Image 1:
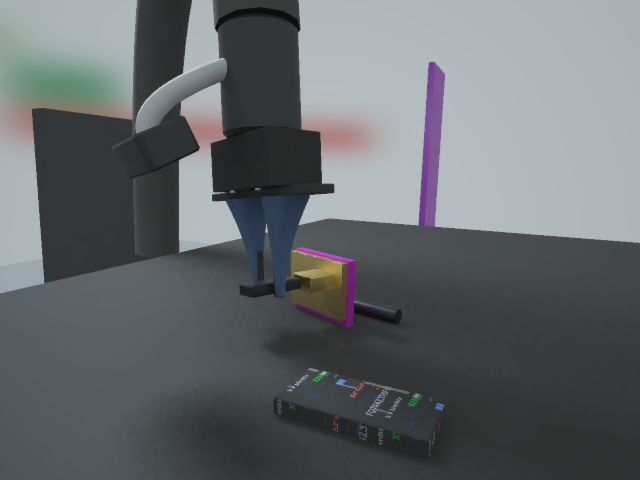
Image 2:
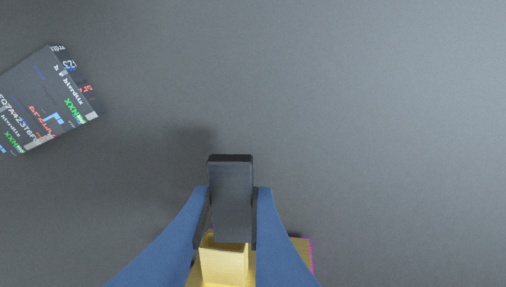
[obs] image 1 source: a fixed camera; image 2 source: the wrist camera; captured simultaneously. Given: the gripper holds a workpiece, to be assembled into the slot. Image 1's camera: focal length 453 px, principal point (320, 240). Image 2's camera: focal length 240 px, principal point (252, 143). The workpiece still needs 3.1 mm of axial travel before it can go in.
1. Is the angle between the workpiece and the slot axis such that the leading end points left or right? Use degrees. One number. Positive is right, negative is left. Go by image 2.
0

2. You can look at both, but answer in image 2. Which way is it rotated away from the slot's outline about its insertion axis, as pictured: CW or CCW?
CCW

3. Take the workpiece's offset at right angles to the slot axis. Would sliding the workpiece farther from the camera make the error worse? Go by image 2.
No

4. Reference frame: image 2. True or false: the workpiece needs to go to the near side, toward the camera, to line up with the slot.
False

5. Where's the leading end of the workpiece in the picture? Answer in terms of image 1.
(294, 282)

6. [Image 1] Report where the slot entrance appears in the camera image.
(301, 282)

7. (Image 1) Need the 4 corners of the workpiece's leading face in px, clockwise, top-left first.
(287, 277), (300, 278), (301, 287), (288, 285)

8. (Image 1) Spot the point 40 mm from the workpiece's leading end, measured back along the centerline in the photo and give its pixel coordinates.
(249, 290)

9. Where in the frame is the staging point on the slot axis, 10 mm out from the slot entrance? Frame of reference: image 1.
(291, 284)

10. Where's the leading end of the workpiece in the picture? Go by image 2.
(234, 237)

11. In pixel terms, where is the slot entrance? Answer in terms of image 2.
(223, 241)

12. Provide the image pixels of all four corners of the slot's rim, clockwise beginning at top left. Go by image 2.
(207, 232), (244, 236), (241, 250), (202, 246)

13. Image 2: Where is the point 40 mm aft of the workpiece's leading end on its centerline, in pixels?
(230, 165)

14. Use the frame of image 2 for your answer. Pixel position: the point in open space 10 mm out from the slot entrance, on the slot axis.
(222, 225)

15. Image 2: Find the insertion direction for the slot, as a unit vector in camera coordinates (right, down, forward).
[0.00, 0.91, 0.42]

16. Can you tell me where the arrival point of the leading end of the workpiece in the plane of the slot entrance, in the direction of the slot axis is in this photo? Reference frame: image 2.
(234, 242)

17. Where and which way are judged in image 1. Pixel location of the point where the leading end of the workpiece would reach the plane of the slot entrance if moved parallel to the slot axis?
(297, 281)

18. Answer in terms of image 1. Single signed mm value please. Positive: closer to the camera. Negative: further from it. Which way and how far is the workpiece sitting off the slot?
-5
